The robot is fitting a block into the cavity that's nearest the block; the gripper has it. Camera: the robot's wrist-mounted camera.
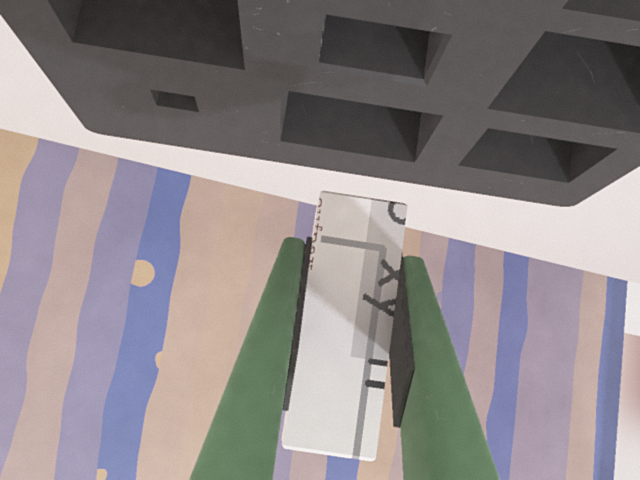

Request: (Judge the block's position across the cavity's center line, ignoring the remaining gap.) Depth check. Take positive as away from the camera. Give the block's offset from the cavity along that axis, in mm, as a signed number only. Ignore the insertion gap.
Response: -2.2
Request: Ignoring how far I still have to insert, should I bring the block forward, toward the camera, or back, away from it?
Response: I should bring it back.
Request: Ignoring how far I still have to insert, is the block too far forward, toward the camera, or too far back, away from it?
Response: It's too far forward.
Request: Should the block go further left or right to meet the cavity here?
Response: left
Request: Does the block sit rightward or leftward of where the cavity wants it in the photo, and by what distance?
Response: Rightward, 0.9 mm
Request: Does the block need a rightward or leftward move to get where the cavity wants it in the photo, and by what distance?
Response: Leftward, 0.9 mm
